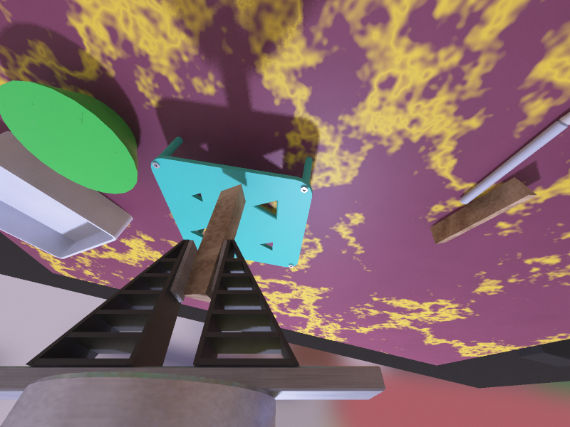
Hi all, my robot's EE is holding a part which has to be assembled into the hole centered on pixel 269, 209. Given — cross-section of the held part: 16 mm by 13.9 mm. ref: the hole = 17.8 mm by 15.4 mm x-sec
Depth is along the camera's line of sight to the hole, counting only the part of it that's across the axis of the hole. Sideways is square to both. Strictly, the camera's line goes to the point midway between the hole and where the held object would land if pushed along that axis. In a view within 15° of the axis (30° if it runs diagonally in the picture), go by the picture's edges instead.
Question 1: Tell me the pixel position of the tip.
[236, 192]
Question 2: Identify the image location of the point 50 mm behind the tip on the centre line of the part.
[208, 273]
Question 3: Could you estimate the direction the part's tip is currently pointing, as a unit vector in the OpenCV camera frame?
[0.12, -0.79, 0.60]
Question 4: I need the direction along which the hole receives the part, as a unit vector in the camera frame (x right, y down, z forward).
[0.16, -0.72, 0.67]
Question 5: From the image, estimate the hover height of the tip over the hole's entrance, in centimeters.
0.8 cm
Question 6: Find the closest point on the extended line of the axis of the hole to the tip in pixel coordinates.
[266, 218]
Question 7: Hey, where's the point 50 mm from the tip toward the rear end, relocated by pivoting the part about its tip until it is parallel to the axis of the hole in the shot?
[201, 267]
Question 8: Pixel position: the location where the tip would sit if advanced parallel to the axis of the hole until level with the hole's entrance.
[240, 183]
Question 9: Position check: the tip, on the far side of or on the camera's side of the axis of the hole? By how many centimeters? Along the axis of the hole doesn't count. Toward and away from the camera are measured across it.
Camera's side, 1.3 cm
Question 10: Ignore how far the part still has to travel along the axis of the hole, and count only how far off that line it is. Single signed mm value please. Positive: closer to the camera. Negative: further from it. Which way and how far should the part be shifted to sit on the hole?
-13
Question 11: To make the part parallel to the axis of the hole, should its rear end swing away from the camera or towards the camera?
Towards
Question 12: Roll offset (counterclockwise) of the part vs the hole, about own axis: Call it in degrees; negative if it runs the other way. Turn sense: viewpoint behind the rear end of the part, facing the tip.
4
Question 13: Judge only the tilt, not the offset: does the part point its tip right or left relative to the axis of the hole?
Left
